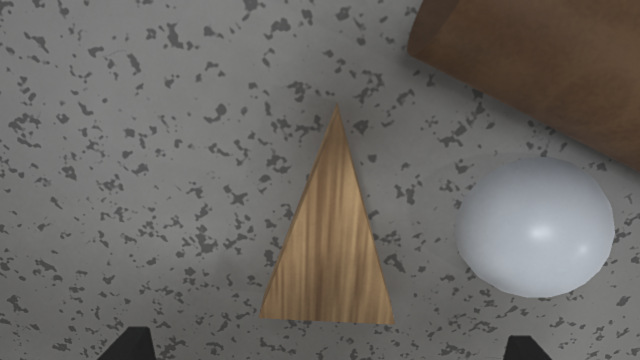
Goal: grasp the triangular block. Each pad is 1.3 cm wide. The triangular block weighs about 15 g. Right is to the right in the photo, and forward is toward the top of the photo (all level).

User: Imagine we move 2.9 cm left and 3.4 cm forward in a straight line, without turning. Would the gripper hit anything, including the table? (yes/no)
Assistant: no
